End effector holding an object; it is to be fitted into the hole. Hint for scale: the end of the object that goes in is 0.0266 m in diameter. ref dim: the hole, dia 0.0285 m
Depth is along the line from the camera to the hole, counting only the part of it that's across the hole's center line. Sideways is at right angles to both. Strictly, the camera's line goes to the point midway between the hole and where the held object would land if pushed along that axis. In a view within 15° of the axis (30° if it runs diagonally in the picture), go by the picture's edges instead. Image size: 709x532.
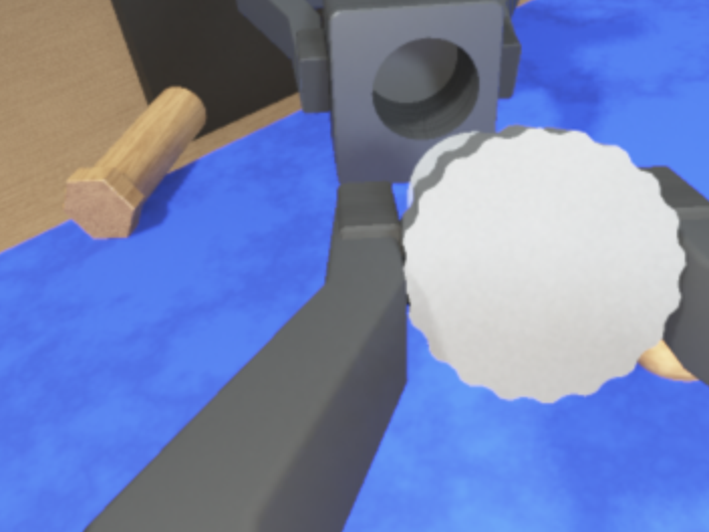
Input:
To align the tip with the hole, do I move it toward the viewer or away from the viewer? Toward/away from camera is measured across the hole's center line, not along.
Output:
toward

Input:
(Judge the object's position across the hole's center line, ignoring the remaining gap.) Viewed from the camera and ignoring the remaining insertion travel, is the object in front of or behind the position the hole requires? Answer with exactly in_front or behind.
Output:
behind

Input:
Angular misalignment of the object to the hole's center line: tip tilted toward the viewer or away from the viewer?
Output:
away

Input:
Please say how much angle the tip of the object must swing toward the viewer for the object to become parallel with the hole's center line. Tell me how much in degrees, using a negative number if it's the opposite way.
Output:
23

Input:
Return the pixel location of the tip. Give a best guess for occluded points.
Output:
[473, 198]

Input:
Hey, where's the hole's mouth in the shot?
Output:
[426, 90]

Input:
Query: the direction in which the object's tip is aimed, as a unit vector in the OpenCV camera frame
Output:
[0.05, -0.14, 0.99]

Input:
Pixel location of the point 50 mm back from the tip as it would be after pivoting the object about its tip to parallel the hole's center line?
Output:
[558, 373]

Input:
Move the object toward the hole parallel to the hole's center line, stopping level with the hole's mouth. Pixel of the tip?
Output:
[426, 100]

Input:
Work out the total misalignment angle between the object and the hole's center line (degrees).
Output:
23°
